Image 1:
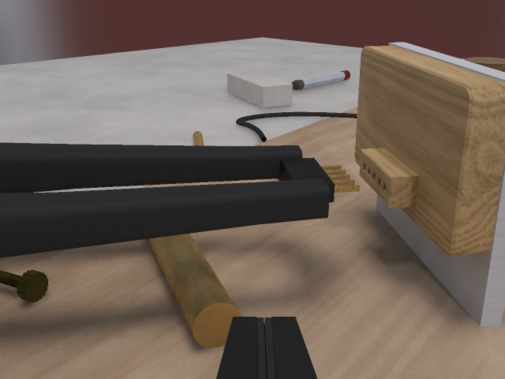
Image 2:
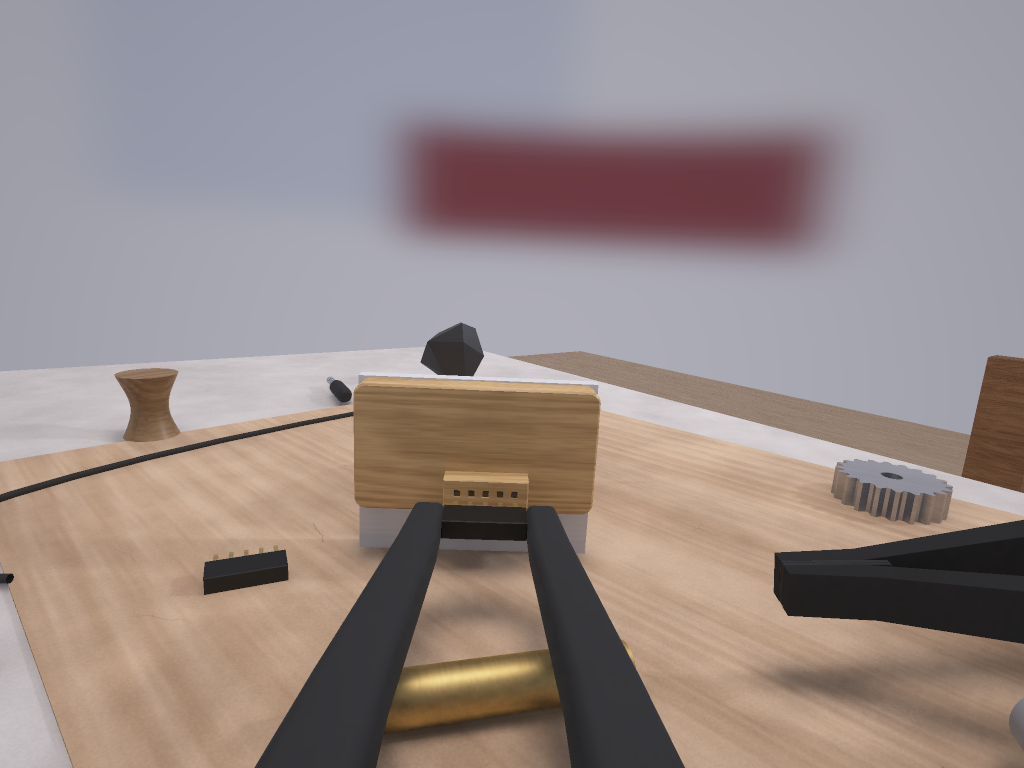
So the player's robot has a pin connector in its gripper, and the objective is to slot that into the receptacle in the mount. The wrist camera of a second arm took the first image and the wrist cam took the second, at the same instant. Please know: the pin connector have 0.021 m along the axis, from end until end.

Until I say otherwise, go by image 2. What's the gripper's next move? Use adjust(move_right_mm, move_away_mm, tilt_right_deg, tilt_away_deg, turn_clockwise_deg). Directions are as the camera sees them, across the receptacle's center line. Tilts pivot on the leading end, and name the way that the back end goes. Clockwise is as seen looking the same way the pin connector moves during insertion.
adjust(0.0, 0.2, 0, 0, 0)
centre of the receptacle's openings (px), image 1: [373, 176]
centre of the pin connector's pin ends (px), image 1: [349, 177]
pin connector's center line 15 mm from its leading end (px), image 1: [304, 179]
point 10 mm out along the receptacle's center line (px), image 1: [344, 178]
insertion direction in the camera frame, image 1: [0.99, -0.05, 0.12]
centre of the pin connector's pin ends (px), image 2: [485, 503]
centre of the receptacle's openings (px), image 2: [485, 494]
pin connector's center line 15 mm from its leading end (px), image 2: [484, 522]
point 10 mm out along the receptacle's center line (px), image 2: [485, 506]
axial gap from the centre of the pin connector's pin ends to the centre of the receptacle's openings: 8.2 mm
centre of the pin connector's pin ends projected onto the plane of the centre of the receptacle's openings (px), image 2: [485, 493]
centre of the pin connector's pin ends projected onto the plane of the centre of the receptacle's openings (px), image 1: [373, 176]
